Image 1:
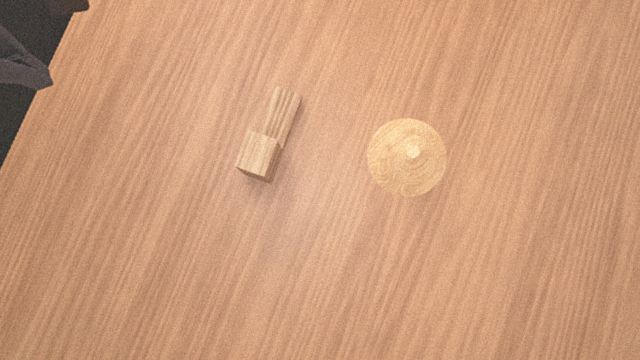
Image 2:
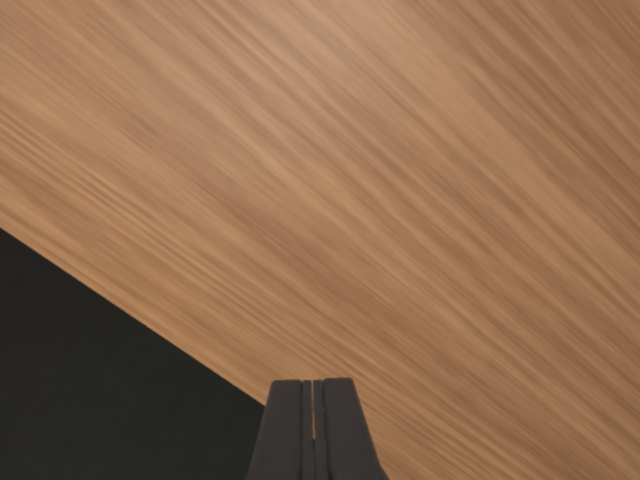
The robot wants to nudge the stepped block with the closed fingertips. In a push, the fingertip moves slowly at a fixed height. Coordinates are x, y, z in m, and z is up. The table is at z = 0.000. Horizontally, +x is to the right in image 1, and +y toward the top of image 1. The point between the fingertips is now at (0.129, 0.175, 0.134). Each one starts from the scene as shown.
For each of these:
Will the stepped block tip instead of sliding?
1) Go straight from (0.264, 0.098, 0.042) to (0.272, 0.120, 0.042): No.
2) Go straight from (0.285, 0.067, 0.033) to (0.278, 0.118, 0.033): No.
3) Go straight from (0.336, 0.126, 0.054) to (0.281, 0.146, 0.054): Yes.
